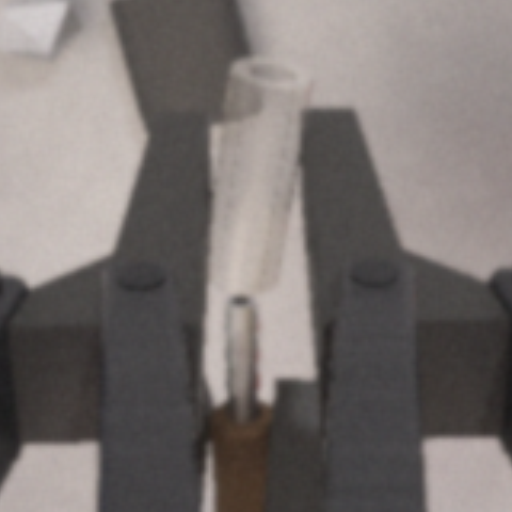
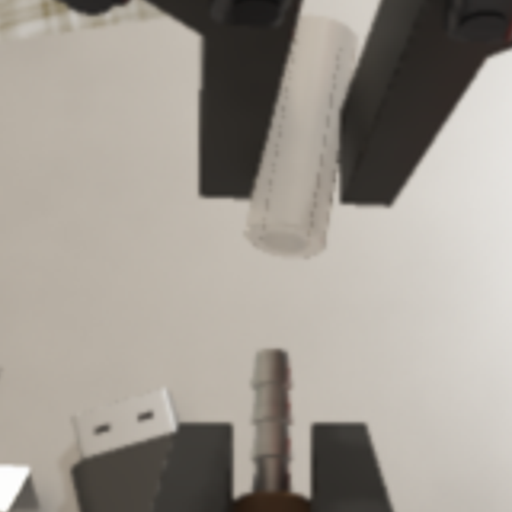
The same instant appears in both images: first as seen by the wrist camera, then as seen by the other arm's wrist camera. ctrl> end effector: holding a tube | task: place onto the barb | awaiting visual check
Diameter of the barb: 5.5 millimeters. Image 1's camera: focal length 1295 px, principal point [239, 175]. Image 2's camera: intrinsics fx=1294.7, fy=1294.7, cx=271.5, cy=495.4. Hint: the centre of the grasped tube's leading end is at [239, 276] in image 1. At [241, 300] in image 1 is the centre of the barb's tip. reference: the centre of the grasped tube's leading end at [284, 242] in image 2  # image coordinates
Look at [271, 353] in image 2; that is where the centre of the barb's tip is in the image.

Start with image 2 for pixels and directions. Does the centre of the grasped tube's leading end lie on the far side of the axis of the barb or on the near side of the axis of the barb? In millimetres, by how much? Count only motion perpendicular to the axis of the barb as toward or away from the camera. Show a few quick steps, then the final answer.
Image 2: leading end at [284, 242], barb at [271, 353]
Image 1: leading end at [239, 276], barb at [241, 300]
Let g be the gap along the axis, d the offset away from image 2's camera, and s the offset to the right in image 2
s ≈ 1.6 mm
In image 2 it looks 13.6 mm out along the axis: 0.95 g - 0.3 d = 13.6
In image 1 it looks 3.1 mm out along the axis: 0.86 g + 0.5 d - 0.07 s = 3.1
Solving: g = 10.6 mm, d = -11.8 mm
=> Near side, 11.8 mm
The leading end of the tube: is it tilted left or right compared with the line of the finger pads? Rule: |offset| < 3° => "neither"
Left
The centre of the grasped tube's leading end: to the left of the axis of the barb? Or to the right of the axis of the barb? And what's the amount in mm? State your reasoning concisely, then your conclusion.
Leading end at [284, 242], barb at [271, 353]
Gap along the axis ≈ 10.6 mm
Pushed straight on, it lands at [284, 324]
Its miss has a component of 12.8 px right
Scale that way ≈ 7.97 px/mm
Offset = 12.8 / 7.97 = 1.6 mm
=> Right, 1.6 mm
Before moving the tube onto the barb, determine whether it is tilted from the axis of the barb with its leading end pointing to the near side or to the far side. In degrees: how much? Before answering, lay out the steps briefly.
Leading end at [284, 242]
20 mm back along its center line: [309, 95]
If it were straight, that would be at [284, 92]
The difference has a component of 2.1 px to the far side
At about 3.97 px/mm, that's 2.1 / 3.97 = 0.5 mm
Its back end leans asin(0.5 / 20) = 1° that way, so its leading end points to the near side
=> Near side, 1°
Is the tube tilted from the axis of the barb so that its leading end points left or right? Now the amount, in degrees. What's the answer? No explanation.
Left, 9°
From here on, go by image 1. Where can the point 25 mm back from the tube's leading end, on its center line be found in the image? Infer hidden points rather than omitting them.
[268, 97]
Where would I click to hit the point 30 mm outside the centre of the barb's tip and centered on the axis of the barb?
[236, 102]
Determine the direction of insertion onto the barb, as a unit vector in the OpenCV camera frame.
[0.02, 0.91, 0.42]
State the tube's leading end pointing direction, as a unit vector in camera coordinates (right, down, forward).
[-0.14, 0.90, 0.42]
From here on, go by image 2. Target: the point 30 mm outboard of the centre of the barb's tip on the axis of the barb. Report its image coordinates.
[271, 139]
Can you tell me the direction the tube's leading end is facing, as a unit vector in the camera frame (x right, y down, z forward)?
[-0.16, 0.96, -0.22]
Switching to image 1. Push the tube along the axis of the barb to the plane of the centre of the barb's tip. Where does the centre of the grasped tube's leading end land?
[241, 346]
